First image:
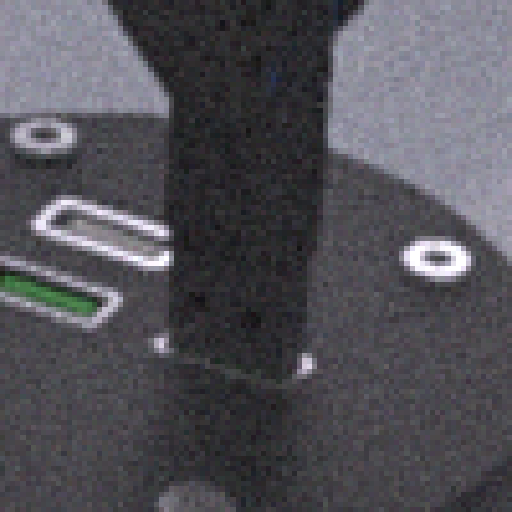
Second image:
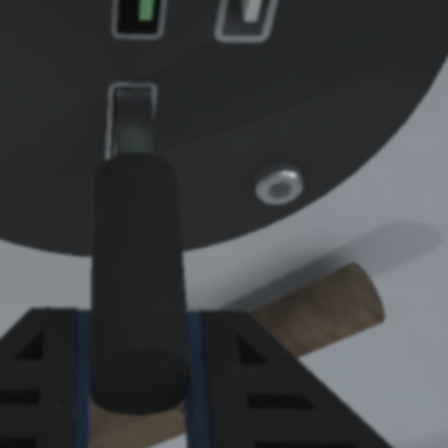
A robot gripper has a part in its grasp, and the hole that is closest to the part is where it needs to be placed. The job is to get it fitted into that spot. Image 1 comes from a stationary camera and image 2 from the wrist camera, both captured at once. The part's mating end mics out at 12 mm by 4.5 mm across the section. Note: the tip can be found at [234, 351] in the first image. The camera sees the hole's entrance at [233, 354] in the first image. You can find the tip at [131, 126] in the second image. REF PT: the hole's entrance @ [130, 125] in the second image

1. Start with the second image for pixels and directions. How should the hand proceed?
It's lined up and straight, so slide it straight in.
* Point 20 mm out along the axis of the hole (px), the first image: [244, 161]
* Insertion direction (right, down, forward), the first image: [-0.04, 0.83, 0.55]
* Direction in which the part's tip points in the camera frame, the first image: [-0.04, 0.83, 0.56]
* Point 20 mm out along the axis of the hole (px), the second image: [134, 240]
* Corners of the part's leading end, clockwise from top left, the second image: [116, 88], [152, 89], [144, 160], [112, 159]
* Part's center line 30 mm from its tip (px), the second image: [137, 312]
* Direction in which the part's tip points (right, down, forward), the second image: [0.01, -0.83, 0.56]
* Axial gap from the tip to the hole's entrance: 0.2 mm
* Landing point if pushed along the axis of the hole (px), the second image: [131, 125]
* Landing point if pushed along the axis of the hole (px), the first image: [234, 353]
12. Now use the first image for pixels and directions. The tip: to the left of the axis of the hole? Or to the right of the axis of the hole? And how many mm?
Right, 0.1 mm
